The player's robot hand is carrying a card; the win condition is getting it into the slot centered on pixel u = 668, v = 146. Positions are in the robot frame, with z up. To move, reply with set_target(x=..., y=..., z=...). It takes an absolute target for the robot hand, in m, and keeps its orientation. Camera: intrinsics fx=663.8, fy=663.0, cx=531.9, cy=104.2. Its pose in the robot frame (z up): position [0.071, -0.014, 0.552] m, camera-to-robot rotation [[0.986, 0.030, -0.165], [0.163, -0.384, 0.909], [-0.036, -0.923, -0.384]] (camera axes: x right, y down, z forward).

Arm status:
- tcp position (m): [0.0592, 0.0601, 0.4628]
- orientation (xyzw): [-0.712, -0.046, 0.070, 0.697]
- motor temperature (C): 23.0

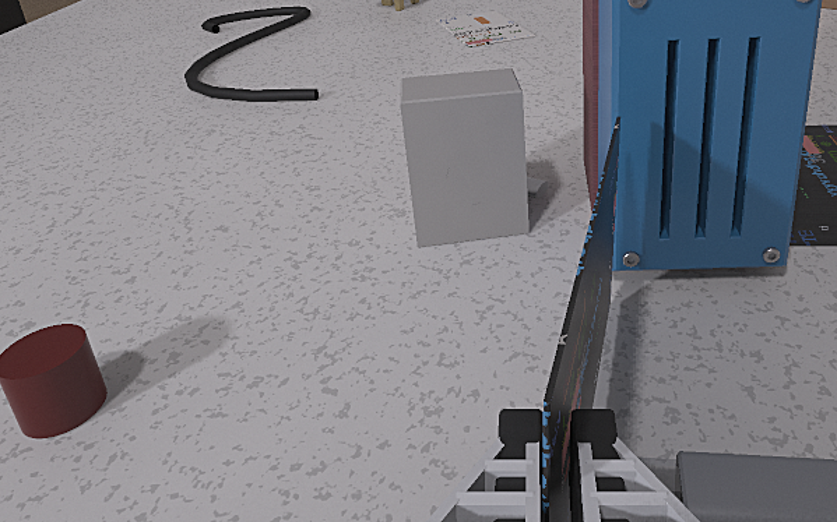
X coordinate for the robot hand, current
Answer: 0.0592 m
